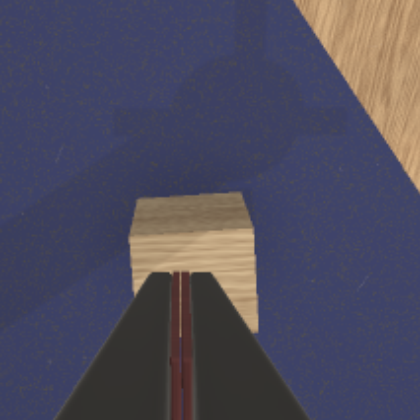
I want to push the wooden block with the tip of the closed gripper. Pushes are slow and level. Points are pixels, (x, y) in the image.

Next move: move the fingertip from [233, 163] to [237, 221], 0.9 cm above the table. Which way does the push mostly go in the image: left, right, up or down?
down

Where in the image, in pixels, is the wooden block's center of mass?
[193, 260]

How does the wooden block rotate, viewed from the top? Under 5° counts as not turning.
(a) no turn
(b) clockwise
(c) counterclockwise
b
